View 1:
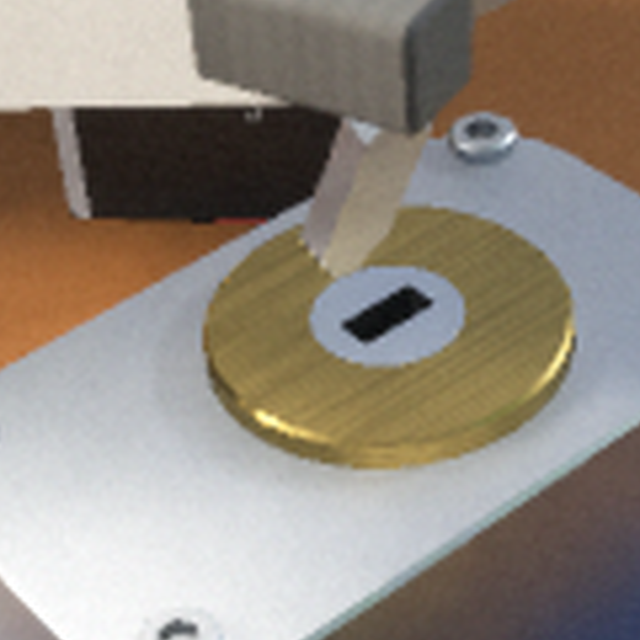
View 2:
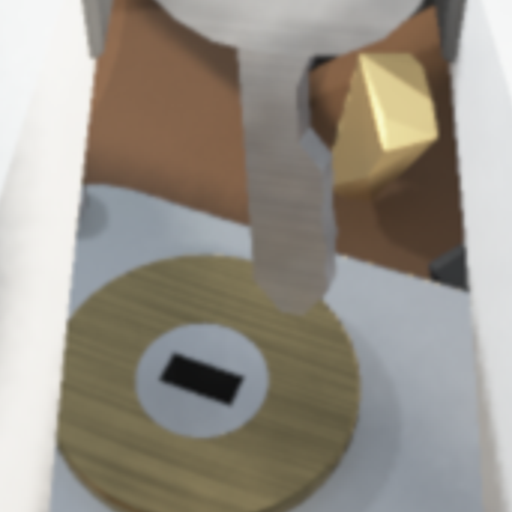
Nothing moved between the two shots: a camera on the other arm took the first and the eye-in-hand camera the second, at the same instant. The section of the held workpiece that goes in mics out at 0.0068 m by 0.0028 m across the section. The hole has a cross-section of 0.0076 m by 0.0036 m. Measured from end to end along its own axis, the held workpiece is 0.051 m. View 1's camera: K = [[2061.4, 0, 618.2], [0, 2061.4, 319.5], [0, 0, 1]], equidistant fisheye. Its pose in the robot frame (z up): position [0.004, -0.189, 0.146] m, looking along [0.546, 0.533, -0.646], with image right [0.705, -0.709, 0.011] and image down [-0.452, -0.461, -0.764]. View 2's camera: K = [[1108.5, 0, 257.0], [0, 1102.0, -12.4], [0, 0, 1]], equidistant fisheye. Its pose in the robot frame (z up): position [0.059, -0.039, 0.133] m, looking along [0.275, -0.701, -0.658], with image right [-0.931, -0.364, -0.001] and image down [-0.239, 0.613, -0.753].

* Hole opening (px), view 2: (201, 379)
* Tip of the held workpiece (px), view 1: (332, 262)
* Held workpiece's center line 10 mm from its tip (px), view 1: (368, 169)
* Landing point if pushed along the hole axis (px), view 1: (345, 383)
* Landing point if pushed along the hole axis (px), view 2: (294, 370)

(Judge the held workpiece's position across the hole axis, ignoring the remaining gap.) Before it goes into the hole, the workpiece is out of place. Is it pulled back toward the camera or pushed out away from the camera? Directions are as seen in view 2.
Pushed out
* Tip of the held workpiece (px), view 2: (297, 304)

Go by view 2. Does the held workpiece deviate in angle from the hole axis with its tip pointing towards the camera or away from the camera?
Towards

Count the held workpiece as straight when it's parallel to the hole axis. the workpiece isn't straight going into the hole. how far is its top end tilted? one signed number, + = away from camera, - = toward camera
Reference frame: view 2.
+21°
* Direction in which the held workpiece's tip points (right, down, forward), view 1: [-0.35, 0.65, 0.67]
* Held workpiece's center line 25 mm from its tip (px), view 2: (285, 47)

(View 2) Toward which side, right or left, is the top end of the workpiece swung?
left

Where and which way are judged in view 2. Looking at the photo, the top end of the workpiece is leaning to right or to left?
left
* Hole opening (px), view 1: (387, 314)
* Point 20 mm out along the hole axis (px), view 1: (372, 113)

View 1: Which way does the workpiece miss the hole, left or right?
left
